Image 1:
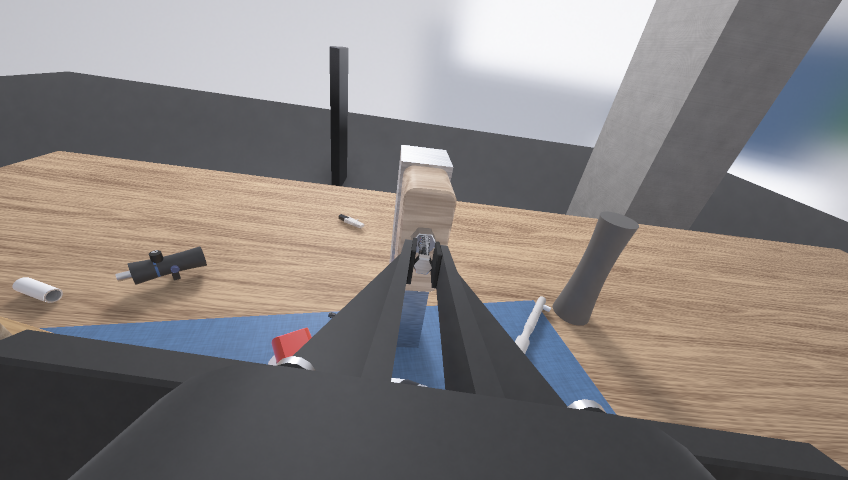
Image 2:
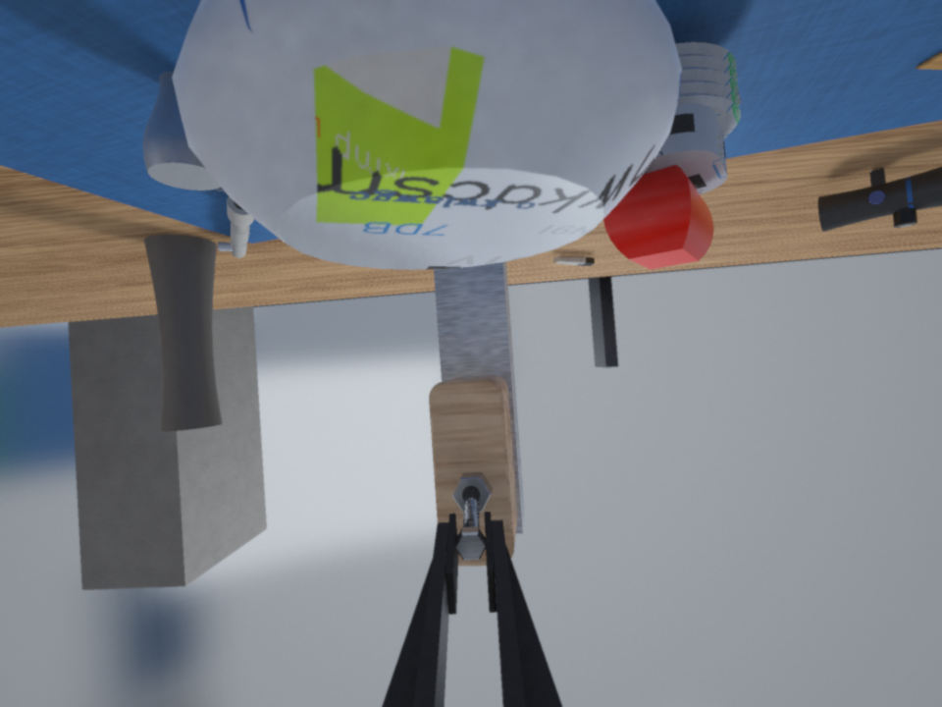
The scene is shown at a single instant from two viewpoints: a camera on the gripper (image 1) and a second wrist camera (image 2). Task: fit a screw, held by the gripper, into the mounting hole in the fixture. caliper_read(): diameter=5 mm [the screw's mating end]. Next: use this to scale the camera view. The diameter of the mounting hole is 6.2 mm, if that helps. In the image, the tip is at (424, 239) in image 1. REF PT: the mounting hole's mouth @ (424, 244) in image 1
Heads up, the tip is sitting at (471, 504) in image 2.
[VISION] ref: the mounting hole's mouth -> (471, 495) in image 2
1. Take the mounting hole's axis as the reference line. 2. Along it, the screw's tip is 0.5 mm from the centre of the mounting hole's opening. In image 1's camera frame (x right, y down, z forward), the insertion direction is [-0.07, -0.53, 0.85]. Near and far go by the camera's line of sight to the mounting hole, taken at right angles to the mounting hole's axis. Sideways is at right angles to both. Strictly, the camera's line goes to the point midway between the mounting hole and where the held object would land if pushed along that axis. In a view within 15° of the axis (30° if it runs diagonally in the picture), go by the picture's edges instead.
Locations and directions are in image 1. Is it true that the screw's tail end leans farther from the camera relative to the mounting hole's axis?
No

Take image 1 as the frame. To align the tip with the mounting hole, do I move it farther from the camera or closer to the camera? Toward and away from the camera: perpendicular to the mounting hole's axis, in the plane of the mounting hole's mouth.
Farther

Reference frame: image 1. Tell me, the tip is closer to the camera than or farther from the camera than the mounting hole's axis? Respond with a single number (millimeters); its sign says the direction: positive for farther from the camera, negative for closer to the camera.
-2.9

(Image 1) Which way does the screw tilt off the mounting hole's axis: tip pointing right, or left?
Right

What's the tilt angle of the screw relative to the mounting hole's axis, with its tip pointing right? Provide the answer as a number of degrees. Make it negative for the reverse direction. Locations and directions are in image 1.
4.9
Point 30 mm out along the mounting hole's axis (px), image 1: (428, 282)
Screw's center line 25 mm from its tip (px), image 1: (423, 264)
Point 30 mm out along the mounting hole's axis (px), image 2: (456, 529)
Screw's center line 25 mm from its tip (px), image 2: (470, 543)
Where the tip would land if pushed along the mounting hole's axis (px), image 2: (471, 504)
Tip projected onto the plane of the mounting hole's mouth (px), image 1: (424, 239)
